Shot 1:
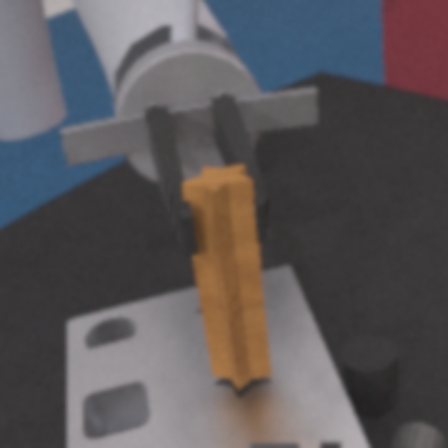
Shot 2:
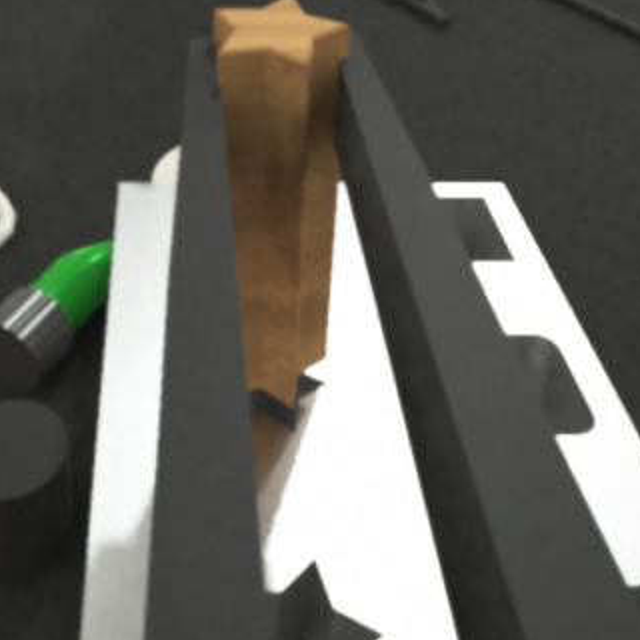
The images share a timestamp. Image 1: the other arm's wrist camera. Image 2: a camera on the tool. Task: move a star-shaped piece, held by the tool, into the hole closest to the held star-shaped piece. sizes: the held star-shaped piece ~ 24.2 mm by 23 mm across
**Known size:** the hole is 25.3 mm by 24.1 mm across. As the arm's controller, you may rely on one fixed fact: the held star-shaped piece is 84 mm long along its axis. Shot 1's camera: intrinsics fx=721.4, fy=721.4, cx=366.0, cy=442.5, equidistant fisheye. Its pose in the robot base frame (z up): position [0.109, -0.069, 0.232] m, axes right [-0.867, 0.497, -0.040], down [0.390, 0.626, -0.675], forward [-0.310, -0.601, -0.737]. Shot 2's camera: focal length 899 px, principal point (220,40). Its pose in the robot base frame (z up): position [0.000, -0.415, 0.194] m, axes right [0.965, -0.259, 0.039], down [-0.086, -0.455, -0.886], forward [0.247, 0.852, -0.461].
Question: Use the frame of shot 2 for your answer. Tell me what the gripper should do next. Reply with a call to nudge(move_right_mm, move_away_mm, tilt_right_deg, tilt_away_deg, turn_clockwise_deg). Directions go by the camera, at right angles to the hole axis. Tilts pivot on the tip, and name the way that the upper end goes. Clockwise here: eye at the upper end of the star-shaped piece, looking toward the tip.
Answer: nudge(0.5, -1.5, 3, 3, 0)
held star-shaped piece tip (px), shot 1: (243,370)
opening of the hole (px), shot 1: (243,376)
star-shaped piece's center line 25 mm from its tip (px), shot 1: (236,319)
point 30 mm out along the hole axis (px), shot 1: (231,318)
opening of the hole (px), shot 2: (269,383)
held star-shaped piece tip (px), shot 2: (268,363)
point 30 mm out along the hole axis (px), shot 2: (279,278)
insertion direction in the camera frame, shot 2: [-0.04, 0.89, 0.46]
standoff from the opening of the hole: 4 mm
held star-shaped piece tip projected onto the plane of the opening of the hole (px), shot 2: (267,378)
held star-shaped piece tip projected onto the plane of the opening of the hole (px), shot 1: (245,378)
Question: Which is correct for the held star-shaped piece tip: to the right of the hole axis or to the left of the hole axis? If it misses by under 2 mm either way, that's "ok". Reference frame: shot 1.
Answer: ok
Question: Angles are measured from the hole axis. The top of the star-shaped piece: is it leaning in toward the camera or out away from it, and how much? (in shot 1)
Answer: Out away from the camera, 3 degrees
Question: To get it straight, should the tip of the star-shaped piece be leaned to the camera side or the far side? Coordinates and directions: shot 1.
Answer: Lean it 3° to the far side.
